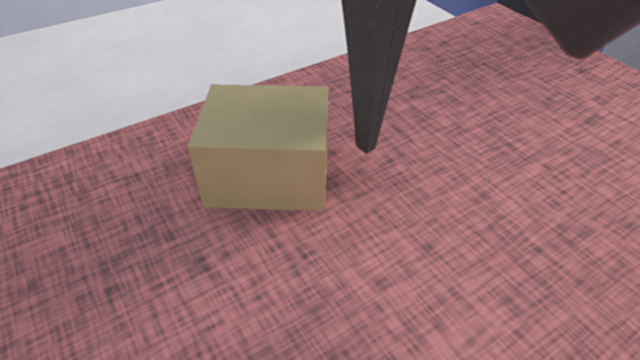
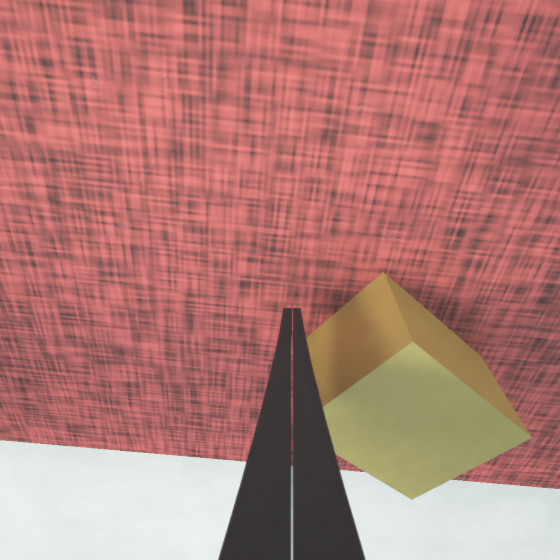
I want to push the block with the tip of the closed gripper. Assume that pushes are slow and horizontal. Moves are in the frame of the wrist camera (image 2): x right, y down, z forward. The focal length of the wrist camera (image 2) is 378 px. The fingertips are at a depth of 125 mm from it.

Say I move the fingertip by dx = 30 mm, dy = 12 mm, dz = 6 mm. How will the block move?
It slides, and turns clockwise by about 10° (seen from above).
